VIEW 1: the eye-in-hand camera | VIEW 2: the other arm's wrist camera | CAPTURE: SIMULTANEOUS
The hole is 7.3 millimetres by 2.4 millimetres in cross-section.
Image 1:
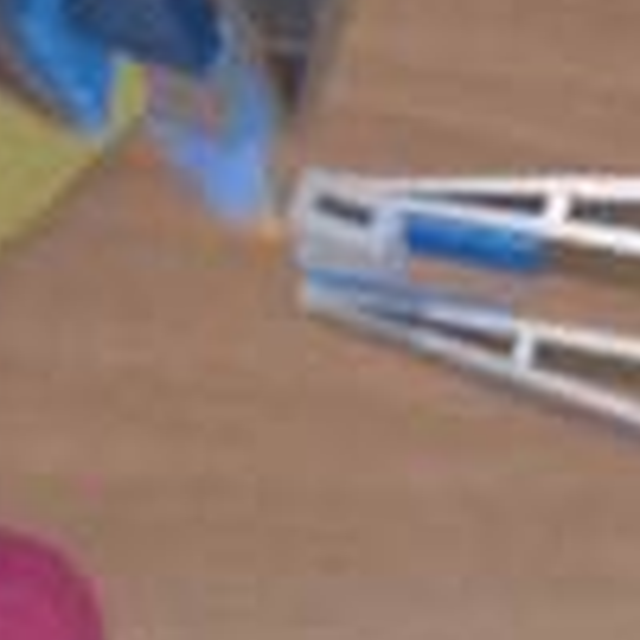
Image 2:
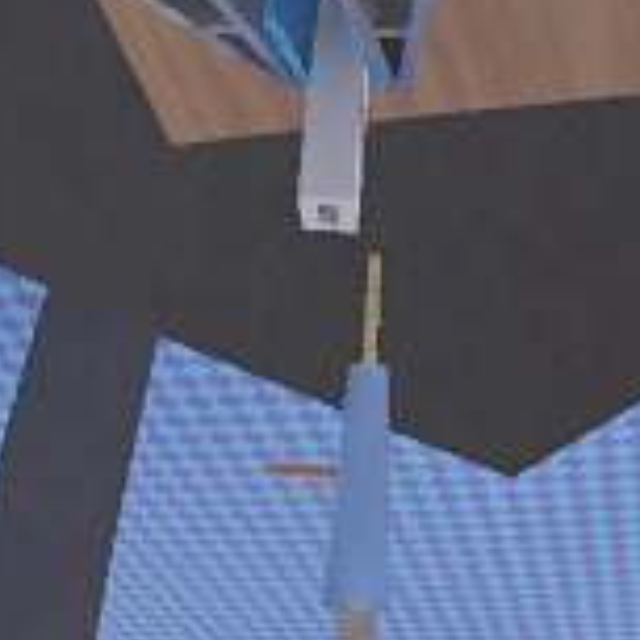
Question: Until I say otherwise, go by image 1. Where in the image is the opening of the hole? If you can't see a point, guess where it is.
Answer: (343, 210)

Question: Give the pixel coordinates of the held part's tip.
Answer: (251, 226)

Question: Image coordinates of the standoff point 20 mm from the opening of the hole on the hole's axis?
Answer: (333, 161)

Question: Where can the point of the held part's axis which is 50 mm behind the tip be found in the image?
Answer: (192, 86)

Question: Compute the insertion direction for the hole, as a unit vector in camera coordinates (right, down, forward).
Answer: [-0.03, 0.13, 0.99]

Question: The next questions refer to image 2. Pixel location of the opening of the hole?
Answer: (328, 214)

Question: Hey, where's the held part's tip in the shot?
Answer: (375, 261)

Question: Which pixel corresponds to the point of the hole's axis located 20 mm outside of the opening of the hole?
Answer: (316, 378)

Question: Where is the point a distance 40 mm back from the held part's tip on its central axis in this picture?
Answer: (357, 581)

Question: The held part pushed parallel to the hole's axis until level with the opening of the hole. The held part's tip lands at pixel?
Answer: (376, 240)

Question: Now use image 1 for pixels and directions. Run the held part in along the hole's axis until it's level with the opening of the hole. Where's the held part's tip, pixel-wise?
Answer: (253, 232)

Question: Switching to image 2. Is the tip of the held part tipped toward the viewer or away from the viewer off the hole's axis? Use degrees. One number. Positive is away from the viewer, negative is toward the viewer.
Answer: 0

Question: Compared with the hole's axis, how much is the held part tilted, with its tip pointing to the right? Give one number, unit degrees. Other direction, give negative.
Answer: 0

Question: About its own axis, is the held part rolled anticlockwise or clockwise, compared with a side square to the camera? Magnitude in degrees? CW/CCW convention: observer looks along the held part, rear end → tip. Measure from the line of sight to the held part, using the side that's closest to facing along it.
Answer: Unclear from this view: somewhere between 27° clockwise and 12° anticlockwise. I'd look again from closer, or from another side.

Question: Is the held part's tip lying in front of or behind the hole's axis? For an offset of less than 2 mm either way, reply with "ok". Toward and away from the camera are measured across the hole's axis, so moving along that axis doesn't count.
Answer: Behind

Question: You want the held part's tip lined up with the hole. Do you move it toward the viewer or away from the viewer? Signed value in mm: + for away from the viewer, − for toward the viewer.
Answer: -9

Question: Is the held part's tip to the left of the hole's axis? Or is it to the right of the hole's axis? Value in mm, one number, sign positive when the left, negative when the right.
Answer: -6

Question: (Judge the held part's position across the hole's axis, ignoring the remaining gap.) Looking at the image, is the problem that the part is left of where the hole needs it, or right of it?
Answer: It's right of it.

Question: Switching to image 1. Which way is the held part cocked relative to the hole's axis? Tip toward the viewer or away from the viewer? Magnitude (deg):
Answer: 0°
